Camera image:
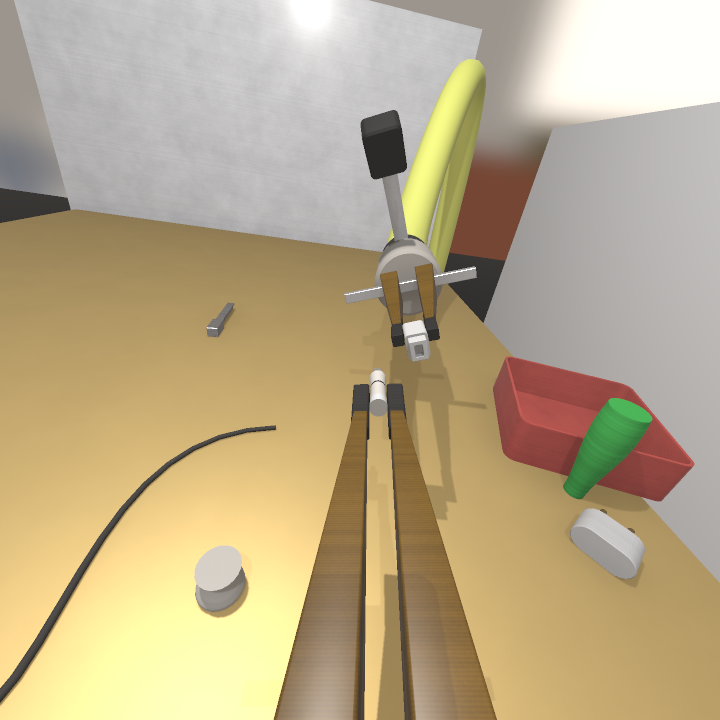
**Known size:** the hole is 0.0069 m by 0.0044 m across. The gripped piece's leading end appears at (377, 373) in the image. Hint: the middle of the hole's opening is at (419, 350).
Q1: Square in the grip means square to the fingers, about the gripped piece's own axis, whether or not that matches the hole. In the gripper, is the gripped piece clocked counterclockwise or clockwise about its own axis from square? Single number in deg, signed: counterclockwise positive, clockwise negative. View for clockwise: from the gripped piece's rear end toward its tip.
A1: 0
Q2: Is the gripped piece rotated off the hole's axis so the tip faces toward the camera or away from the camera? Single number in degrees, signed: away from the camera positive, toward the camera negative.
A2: 0
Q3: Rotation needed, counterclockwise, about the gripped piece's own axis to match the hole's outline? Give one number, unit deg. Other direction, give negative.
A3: 11
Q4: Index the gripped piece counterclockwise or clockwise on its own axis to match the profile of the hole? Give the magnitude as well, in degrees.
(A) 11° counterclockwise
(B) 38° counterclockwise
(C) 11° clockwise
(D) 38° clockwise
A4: A
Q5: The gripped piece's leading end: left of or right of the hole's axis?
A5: Left
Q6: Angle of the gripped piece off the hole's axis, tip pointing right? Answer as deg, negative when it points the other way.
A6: 0
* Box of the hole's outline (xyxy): [414, 344, 424, 357]
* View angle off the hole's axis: 27°
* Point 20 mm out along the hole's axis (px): (424, 369)
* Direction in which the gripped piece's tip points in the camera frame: [0.01, -0.46, 0.89]
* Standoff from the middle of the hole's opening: 17.1 mm
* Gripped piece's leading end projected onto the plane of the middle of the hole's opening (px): (377, 357)
